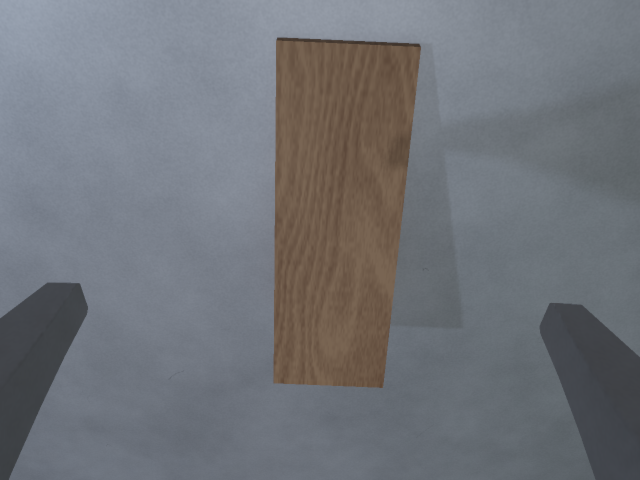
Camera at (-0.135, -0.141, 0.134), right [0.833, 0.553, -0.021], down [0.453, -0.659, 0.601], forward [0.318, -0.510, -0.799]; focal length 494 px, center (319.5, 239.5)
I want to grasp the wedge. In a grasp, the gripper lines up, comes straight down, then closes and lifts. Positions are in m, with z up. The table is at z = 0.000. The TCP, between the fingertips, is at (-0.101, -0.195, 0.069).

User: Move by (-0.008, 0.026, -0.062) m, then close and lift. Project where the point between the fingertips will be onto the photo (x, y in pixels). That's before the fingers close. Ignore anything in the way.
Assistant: (351, 57)

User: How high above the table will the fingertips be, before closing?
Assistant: 0.007 m

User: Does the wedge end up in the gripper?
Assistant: No

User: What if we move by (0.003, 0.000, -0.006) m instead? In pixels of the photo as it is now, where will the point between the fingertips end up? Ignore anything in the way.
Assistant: (326, 287)

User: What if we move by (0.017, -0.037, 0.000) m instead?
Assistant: (291, 429)

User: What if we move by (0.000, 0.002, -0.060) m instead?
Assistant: (325, 147)

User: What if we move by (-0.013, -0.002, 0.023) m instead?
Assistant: (226, 392)
